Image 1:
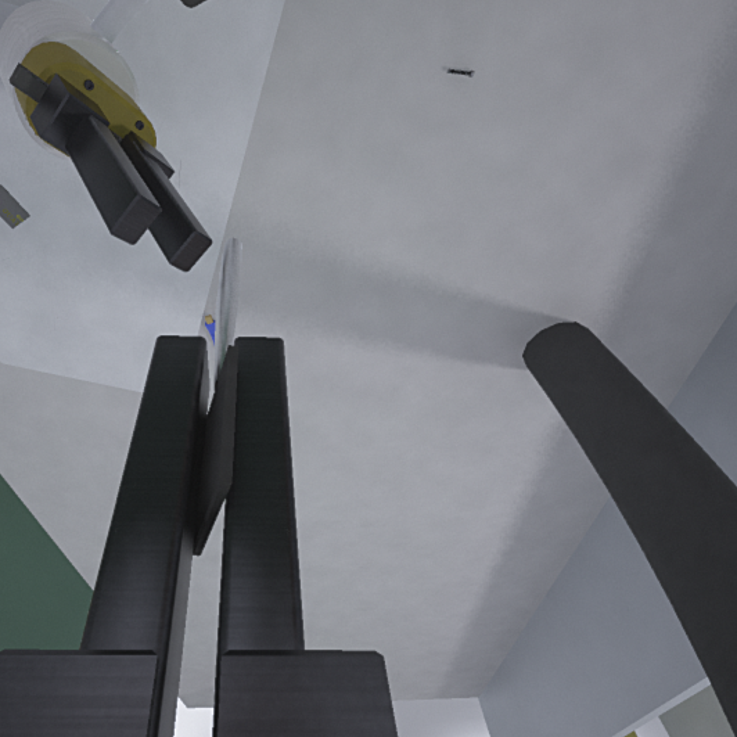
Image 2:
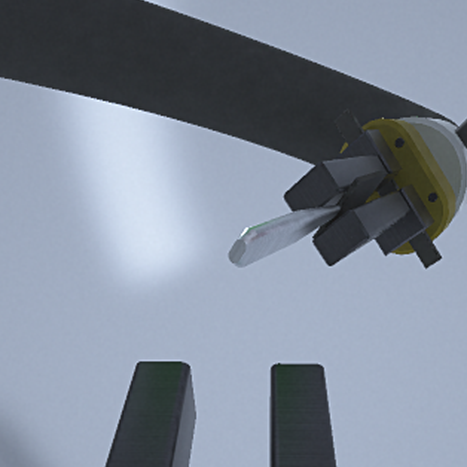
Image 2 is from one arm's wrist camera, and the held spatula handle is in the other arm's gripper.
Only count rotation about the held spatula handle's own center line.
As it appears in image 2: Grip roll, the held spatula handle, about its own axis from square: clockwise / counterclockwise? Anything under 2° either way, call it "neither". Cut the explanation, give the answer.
Counterclockwise
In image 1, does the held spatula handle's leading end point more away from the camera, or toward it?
Away
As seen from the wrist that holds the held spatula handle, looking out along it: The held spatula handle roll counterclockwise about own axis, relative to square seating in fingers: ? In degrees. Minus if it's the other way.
-14
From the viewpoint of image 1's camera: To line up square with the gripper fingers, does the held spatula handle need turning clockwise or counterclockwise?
Counterclockwise
